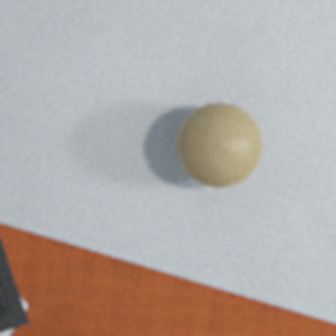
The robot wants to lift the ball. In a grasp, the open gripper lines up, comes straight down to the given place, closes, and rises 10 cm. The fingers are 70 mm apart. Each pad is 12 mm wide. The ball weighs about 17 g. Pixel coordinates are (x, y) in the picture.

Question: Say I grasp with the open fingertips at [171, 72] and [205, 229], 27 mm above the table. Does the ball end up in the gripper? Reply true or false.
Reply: false
